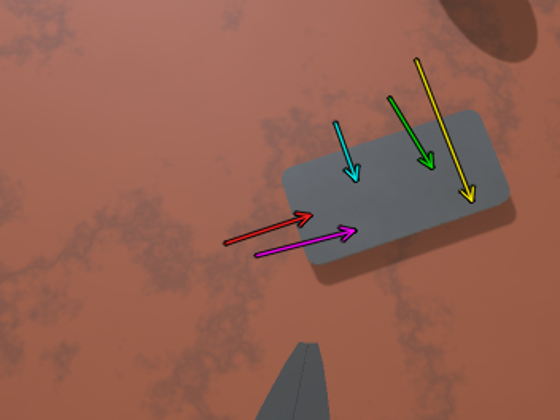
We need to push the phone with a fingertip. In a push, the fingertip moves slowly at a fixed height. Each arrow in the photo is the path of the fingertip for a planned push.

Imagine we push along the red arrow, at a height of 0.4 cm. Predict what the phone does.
It slides along with almost no turn.
